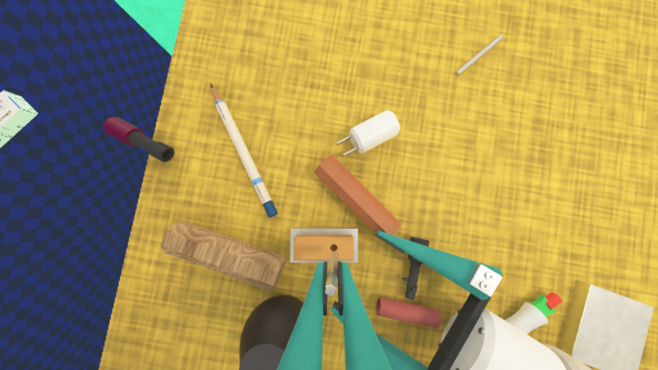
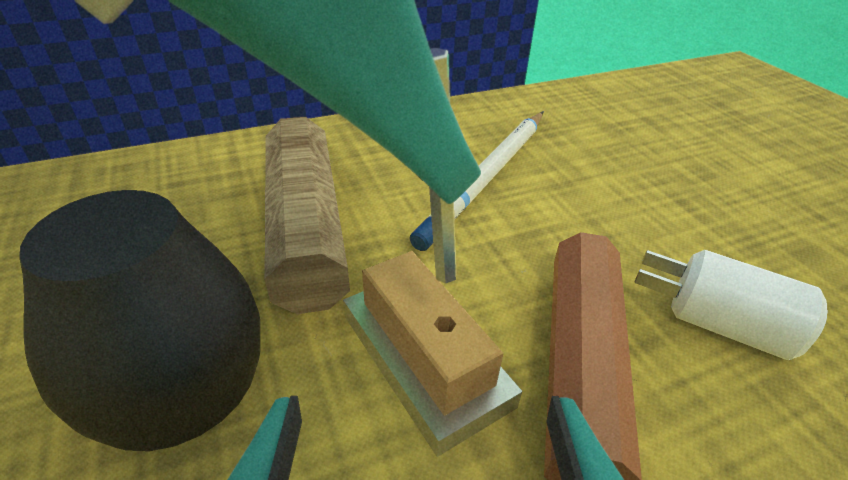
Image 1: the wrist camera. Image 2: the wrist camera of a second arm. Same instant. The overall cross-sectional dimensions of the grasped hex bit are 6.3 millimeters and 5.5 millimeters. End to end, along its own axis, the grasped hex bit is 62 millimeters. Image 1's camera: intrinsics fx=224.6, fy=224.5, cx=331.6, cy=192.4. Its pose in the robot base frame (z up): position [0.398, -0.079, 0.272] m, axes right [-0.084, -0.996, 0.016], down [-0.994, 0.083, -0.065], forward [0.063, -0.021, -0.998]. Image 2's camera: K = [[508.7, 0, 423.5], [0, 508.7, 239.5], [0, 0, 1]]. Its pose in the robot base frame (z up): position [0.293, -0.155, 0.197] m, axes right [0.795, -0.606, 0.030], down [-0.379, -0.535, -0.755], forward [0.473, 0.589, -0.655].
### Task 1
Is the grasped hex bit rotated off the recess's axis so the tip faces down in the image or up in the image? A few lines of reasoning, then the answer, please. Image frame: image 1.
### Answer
Tip at [335, 254]
50 mm back along its center line: [331, 280]
If it were straight, that would be at [337, 274]
The difference has a component of 6.9 px down in the image
At about 1.86 px/mm, that's 6.9 / 1.86 = 3.7 mm
Its rear end leans asin(3.7 / 50) = 4° that way, so its tip points up in the image
So: up

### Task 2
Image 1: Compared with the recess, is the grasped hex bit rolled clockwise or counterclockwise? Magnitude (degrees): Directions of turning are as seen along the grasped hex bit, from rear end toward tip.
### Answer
counterclockwise, 21°

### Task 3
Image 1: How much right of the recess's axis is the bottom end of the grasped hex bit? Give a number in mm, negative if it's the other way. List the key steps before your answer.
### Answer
Tip at [335, 254], recess at [333, 247]
Gap along the axis ≈ 21.8 mm
Pushed straight in, it lands at [334, 249]
Its miss has a component of 0.5 px right
Scale that way ≈ 1.15 px/mm
Offset = 0.5 / 1.15 = 0.4 mm
So: 0.4

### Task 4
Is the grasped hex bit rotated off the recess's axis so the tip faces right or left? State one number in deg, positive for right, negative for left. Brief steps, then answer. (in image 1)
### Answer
Tip at [335, 254]
50 mm back along its center line: [331, 280]
If it were straight, that would be at [337, 274]
The difference has a component of 6.2 px left
At about 1.82 px/mm, that's 6.2 / 1.82 = 3.4 mm
Its rear end leans asin(3.4 / 50) = 4° that way, so its tip points right
So: 4

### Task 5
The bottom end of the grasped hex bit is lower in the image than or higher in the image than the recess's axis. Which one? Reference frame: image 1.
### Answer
lower

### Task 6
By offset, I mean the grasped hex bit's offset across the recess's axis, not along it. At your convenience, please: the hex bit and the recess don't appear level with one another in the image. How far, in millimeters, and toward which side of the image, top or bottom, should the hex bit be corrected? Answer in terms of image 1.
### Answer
Toward the top, 1.4 mm
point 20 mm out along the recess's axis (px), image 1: [334, 252]
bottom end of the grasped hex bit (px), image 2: [446, 276]
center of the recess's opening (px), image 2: [445, 323]
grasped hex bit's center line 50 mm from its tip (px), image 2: [437, 109]
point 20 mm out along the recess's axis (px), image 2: [449, 278]
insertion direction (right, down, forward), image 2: [-0.03, 0.75, 0.66]
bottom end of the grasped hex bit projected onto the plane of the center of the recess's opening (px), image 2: [442, 326]
